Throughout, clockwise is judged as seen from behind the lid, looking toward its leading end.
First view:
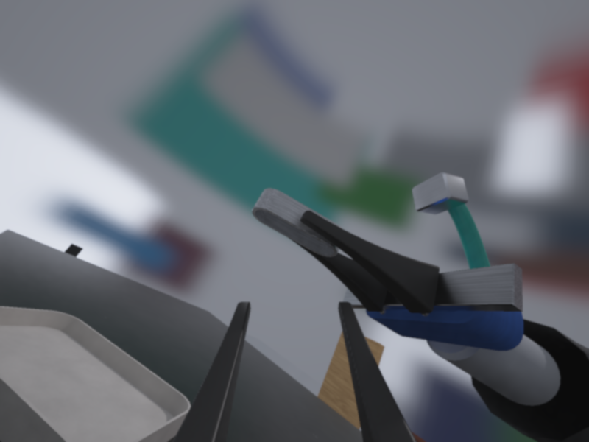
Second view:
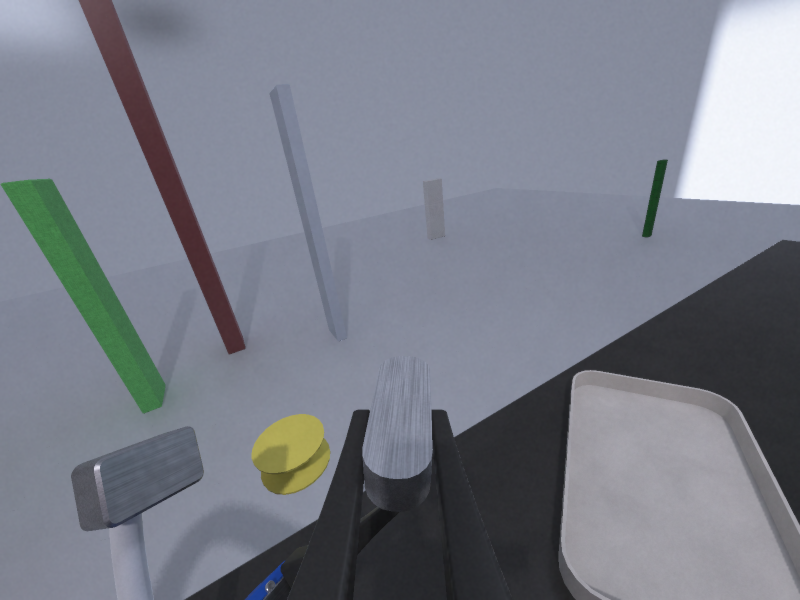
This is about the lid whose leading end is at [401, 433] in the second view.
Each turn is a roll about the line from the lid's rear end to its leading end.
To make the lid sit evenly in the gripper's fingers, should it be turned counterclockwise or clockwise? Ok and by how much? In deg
4° counterclockwise
